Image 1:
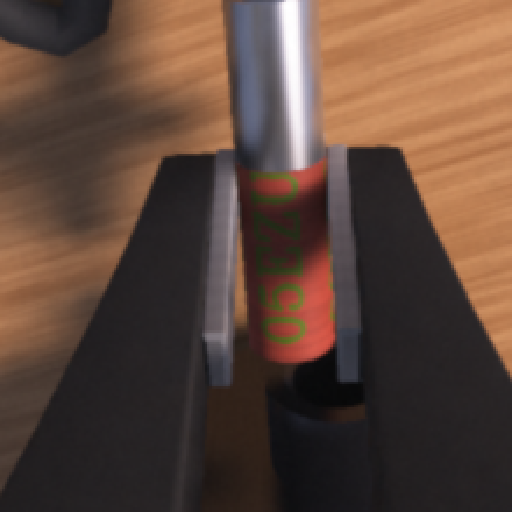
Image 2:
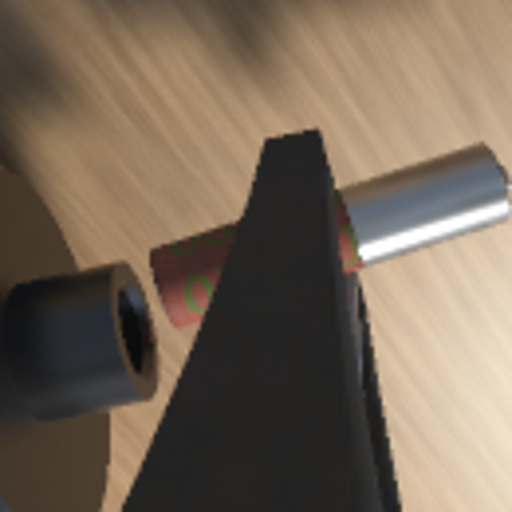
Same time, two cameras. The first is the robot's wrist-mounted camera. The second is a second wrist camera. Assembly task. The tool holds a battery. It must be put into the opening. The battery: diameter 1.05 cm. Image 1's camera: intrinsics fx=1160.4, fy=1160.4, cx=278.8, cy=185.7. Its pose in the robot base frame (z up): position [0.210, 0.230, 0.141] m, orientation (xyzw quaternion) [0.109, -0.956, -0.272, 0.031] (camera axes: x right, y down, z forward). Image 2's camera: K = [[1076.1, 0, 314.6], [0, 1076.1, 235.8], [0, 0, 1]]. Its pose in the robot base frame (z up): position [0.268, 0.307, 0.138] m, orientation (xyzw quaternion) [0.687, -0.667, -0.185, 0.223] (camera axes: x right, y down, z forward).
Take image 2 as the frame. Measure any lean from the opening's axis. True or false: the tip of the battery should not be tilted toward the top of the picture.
False

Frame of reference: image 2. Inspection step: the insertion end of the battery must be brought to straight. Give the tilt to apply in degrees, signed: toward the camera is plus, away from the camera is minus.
-7°

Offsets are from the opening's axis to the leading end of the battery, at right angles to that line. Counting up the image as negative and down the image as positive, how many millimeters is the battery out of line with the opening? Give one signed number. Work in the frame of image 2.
-4.3 mm

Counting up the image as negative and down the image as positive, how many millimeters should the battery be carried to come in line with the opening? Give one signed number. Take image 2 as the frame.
+4.3 mm

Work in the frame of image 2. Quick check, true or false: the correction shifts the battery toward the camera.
False
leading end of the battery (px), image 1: [292, 342]
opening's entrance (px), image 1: [337, 371]
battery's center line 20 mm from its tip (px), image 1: [282, 192]
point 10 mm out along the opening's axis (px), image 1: [335, 307]
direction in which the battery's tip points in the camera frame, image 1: [0.06, 0.92, 0.39]
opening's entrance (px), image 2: [136, 330]
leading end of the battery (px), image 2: [161, 289]
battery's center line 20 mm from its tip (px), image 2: [314, 240]
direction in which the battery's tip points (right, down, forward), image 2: [-0.95, 0.31, -0.03]
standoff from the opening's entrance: 0.0051 m
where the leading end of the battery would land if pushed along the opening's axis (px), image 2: [122, 298]
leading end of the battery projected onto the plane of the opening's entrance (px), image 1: [293, 374]
